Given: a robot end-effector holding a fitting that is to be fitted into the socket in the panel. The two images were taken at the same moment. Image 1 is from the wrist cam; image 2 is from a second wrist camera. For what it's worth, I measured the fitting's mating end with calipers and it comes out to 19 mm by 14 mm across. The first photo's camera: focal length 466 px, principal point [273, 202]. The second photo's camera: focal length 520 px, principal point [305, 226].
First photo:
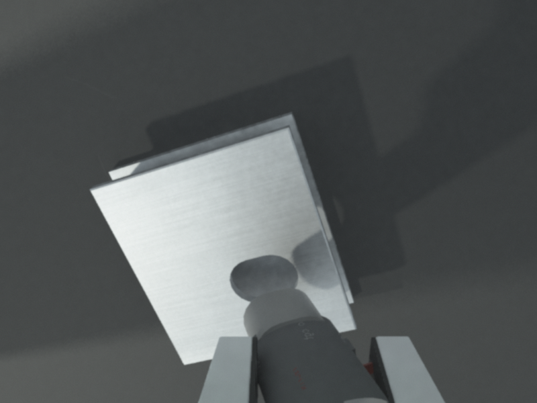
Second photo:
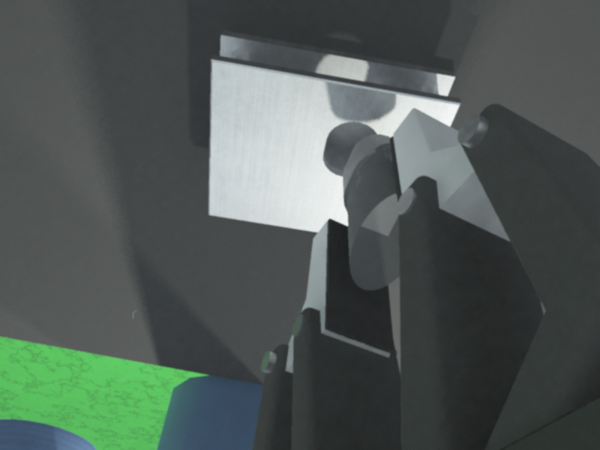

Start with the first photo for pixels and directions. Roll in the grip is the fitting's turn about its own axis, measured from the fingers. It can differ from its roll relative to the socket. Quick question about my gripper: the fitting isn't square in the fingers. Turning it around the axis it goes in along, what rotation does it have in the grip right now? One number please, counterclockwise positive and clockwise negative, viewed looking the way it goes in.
9°

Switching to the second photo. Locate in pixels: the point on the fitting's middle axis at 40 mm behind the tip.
[385, 234]

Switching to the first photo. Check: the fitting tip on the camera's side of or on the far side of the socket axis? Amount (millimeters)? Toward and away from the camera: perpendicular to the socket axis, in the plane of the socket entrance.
Far side, 3.6 mm

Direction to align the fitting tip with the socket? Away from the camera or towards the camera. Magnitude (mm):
Towards, 3.6 mm

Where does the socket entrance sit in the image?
[263, 279]

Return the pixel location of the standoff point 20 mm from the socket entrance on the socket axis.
[255, 326]

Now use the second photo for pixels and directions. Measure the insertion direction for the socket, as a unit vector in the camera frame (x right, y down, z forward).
[0.08, -0.73, 0.68]

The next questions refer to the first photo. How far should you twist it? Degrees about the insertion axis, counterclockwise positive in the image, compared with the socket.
+11

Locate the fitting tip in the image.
[277, 312]

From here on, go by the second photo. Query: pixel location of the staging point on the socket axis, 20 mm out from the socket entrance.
[349, 200]

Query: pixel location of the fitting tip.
[372, 167]

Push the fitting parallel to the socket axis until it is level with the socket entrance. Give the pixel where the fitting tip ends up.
[372, 146]

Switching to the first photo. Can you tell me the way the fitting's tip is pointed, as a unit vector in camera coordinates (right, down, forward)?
[-0.25, -0.27, 0.93]

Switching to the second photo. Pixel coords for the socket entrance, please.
[350, 151]

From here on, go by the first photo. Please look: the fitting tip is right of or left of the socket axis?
Right

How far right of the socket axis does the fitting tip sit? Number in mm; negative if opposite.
5.0

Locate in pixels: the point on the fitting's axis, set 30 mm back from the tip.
[314, 382]

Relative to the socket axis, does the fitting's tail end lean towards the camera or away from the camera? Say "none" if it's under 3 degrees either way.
Towards

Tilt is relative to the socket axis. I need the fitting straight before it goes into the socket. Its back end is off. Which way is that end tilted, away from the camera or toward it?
Toward the camera.

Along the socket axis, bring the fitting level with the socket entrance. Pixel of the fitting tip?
[279, 292]

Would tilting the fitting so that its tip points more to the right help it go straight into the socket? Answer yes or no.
yes

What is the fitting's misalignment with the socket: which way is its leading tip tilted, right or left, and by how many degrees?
Left, 18 degrees

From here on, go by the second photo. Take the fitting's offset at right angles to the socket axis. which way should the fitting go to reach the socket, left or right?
left

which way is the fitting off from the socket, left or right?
right

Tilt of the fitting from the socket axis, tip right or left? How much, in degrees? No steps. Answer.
Left, 3 degrees
